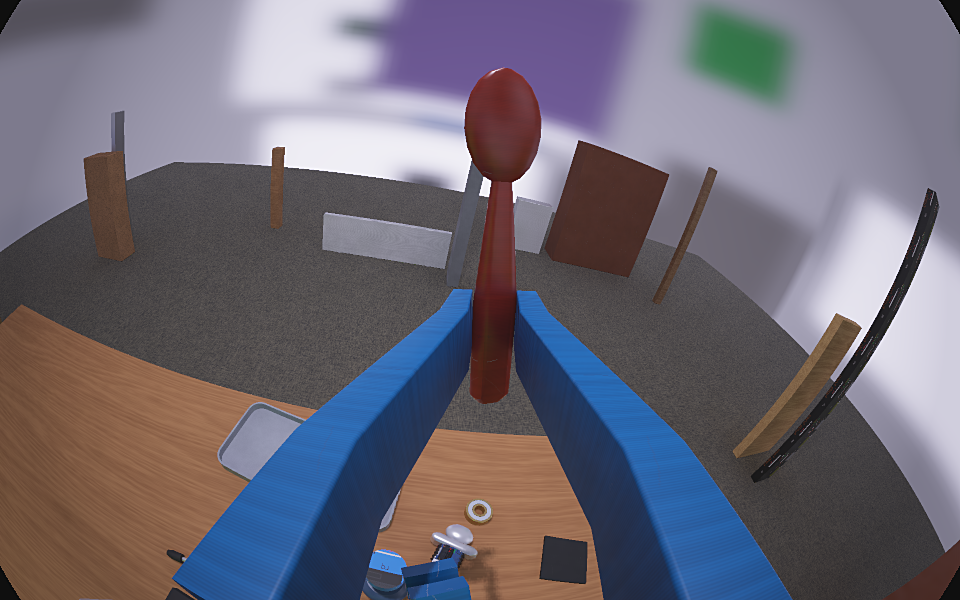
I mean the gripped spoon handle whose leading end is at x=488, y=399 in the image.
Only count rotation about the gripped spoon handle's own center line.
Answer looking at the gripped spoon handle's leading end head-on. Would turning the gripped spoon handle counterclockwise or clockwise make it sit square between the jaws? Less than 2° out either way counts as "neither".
Counterclockwise

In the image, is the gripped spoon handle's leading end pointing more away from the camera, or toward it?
Away

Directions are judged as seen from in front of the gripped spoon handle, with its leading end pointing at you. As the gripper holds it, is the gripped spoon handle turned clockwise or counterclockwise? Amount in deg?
20° clockwise
